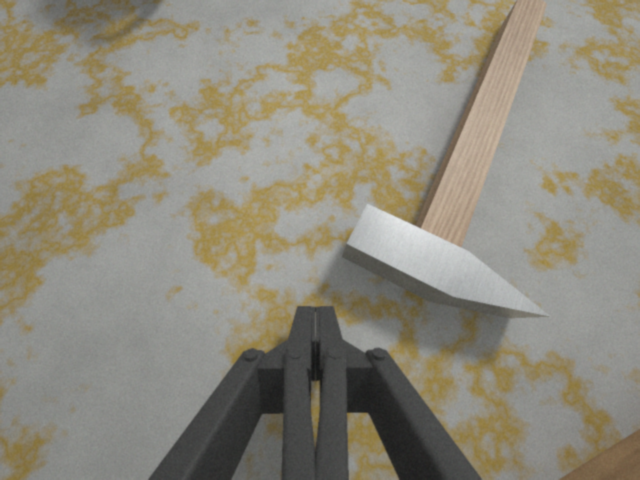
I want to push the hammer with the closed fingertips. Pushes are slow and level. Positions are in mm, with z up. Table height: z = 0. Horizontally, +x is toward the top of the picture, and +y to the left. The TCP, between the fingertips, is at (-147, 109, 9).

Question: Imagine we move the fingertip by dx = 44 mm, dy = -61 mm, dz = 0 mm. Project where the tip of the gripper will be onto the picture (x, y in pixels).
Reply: (427, 239)

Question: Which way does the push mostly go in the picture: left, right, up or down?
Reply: right

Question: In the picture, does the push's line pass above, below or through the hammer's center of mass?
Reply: Through it

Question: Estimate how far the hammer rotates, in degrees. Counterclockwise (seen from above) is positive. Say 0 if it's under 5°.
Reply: 0
